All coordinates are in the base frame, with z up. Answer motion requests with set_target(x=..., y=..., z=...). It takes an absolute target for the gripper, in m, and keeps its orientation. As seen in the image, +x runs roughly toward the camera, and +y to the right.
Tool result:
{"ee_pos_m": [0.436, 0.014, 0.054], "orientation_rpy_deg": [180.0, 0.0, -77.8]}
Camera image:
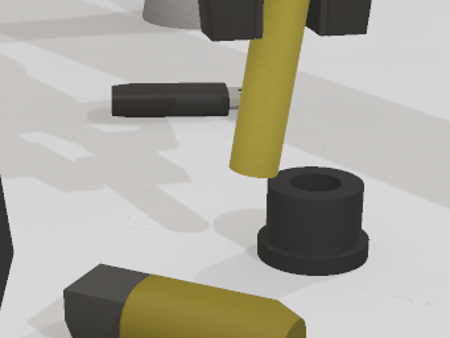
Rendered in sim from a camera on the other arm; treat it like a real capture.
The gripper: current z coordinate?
0.054 m
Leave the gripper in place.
set_target(x=0.436, y=0.014, z=0.054)
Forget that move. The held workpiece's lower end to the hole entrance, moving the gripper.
set_target(x=0.433, y=0.029, z=0.050)
